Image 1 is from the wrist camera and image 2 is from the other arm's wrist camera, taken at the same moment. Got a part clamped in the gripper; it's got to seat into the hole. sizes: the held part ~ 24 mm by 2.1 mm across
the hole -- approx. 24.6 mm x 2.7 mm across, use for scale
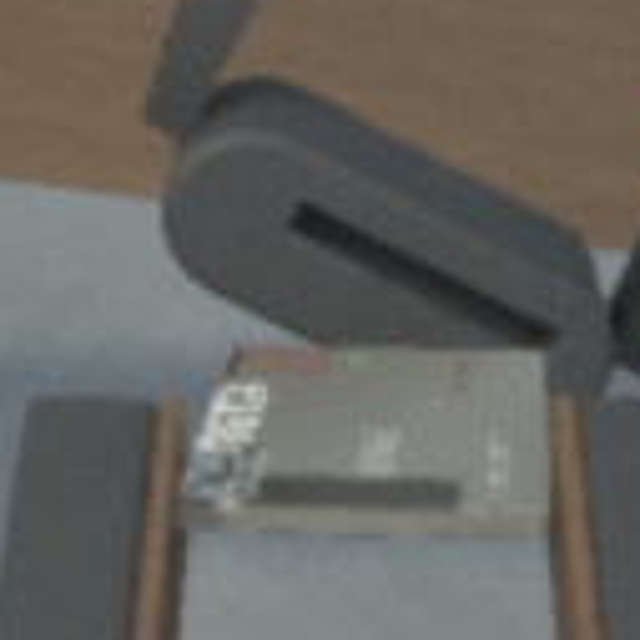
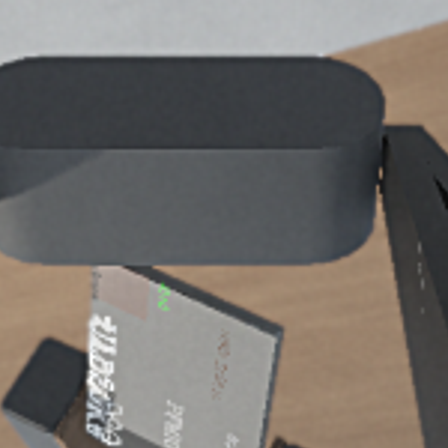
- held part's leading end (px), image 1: x=389, y=360
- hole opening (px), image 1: x=426, y=285
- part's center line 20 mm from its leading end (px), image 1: x=373, y=453
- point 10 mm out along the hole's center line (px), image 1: x=429, y=333
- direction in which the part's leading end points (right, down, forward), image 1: [0.06, -0.09, 0.99]
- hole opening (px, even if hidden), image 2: x=201, y=233
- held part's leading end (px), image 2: x=186, y=288
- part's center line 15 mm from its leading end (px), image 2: x=178, y=379
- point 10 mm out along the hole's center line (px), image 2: x=203, y=300
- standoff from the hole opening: 11.3 mm
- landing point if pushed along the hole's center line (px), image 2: x=183, y=213
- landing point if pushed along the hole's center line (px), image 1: x=387, y=304
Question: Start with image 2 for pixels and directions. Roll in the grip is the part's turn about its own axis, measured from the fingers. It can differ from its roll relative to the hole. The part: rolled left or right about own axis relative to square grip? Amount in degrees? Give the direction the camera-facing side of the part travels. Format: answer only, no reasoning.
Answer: 0°
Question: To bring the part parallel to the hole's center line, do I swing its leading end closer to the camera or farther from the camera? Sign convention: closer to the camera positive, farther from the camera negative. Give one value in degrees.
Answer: 2
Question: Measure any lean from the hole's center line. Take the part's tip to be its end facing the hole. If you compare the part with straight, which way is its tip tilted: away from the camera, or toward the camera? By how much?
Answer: Away from the camera, 2 degrees
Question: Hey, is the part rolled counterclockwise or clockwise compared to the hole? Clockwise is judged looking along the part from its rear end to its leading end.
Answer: counterclockwise
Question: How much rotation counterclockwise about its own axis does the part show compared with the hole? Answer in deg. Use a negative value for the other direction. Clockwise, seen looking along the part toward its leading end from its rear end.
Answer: 29
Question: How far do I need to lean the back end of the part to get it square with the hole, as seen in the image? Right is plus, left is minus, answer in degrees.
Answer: 6°
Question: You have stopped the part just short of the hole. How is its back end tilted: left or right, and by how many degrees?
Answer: Left, 6°
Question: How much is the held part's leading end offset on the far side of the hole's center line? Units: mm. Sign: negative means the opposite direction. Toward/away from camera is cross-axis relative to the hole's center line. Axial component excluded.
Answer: 3.2
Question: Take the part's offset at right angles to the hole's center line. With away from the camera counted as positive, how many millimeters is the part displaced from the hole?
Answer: 3.2 mm
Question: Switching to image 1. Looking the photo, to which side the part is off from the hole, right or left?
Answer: Left
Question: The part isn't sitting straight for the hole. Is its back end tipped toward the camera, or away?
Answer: Toward
